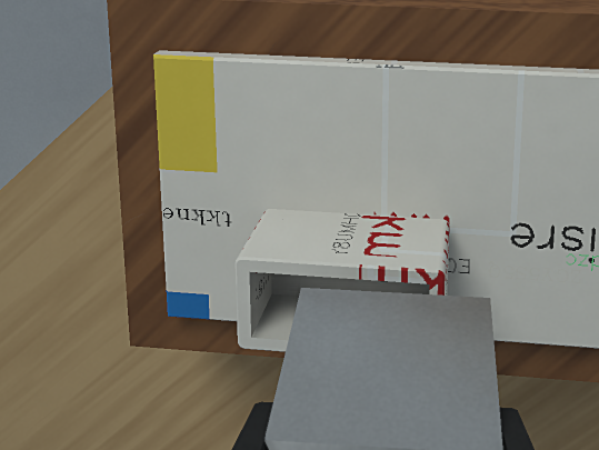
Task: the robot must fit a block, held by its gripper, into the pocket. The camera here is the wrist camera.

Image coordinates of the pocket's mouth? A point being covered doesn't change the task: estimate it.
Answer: [338, 311]

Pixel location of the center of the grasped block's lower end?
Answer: [394, 316]

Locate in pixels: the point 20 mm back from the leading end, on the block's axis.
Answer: [387, 418]

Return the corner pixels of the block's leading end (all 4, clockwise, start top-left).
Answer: [307, 288], [484, 298], [480, 344], [308, 334]

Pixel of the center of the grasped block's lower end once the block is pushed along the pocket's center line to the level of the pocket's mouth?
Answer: [400, 285]

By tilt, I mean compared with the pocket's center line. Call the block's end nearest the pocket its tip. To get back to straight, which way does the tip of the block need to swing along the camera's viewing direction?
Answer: Away from the camera

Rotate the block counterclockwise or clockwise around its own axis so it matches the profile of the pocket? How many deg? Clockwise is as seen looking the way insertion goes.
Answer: Counterclockwise, 1.4°

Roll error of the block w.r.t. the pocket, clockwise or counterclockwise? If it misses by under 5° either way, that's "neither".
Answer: neither

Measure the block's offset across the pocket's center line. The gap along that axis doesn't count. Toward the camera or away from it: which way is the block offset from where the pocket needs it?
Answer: Toward

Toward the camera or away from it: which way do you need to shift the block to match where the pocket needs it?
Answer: Away

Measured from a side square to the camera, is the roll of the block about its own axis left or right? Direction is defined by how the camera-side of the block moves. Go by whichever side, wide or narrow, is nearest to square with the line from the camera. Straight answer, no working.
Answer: Left
